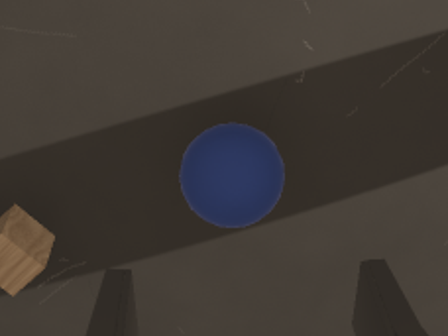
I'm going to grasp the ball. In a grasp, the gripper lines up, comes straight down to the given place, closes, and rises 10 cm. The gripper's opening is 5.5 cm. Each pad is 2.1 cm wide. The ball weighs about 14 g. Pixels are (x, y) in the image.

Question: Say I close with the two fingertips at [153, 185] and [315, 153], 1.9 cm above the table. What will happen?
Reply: It's held firmly, and lifts cleanly.
